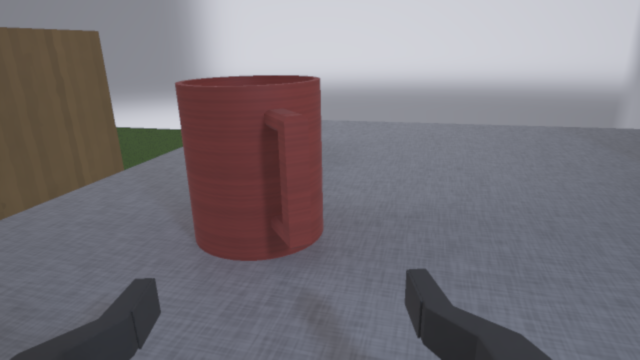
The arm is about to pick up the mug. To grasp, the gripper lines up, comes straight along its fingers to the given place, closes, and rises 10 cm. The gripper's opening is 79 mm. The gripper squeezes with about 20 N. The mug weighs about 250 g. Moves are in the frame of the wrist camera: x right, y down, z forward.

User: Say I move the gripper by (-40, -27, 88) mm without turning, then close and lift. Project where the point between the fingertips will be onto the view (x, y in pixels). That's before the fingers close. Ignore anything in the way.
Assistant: (224, 195)

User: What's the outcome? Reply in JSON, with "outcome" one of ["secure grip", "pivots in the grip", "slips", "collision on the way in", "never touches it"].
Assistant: {"outcome": "collision on the way in"}

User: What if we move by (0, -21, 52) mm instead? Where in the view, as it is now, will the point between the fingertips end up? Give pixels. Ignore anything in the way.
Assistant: (293, 213)

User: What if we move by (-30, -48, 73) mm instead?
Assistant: (237, 156)

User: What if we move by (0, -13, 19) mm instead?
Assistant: (287, 241)

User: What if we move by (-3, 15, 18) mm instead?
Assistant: (278, 317)
